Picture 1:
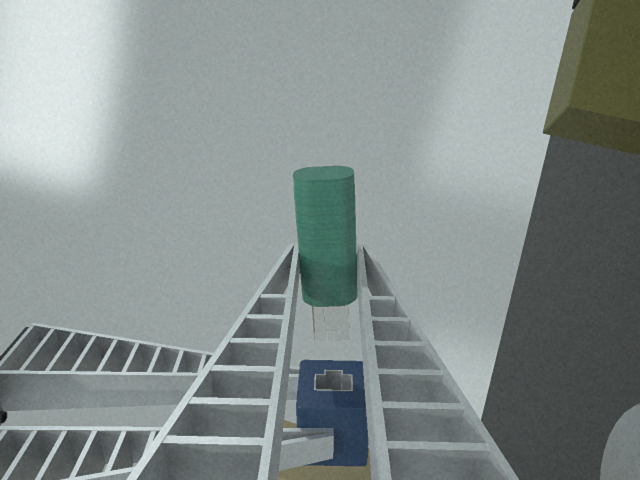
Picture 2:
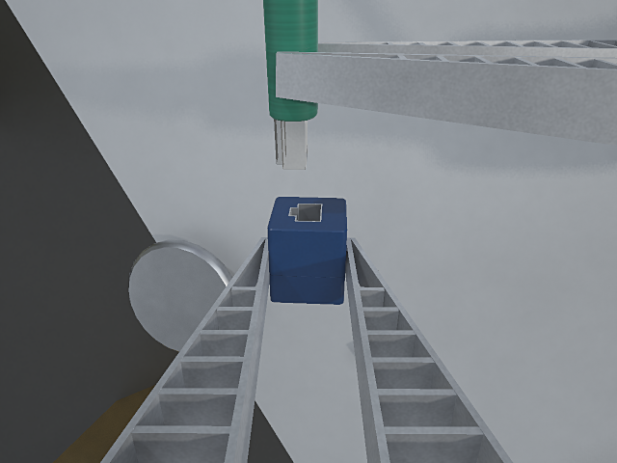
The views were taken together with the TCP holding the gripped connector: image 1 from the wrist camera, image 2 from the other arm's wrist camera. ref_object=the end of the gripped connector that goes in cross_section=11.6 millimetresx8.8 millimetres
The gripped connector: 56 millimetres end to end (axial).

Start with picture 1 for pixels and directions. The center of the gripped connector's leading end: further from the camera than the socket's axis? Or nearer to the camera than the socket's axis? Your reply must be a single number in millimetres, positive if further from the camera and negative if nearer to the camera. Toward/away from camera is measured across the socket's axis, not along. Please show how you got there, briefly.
Picture 1: leading end at (332, 334), socket at (333, 382)
Picture 2: leading end at (295, 162), socket at (309, 212)
Let g be the gap along the axis, d the offset away from picture 1's camera, and s the offset to the right in picture 1
s ≈ -0.9 mm
In picture 1 it looks 15.1 mm out along the axis: 0.74 g + 0.67 d = 15.1
In picture 2 it looks -4.0 mm across the axis (right is positive): -1.0 d + 0.07 s = -4.0
Solving: g = 16.8 mm, d = 3.9 mm
Answer: +3.9
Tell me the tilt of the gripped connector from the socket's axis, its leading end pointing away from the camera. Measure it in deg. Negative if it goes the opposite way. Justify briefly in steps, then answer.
If it were straight, the gripped connector would be seen about 53° from end-on
It's seen about 54° from end-on
Its rear end leans 54 - 53 = 1° further from the camera, so its leading end points nearer to the camera
Answer: -1
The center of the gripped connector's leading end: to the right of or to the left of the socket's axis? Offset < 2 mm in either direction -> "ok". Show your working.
Leading end at (332, 334), socket at (333, 382)
Gap along the axis ≈ 16.8 mm
Pushed straight in, it lands at (331, 374)
Its miss has a component of 2.7 px to the left
Scale that way ≈ 2.91 px/mm
Offset = 2.7 / 2.91 = 0.9 mm
Answer: ok
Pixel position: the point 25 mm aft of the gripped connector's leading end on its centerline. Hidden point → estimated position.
(328, 268)
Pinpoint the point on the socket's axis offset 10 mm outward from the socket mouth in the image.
(334, 358)
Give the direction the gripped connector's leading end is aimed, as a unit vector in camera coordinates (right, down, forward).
[0.05, 0.91, 0.42]
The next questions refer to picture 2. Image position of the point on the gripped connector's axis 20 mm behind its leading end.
(293, 94)
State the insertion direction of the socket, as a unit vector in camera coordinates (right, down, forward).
[0.00, 0.88, 0.47]
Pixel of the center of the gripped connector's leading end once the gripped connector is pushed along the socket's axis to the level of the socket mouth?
(296, 213)
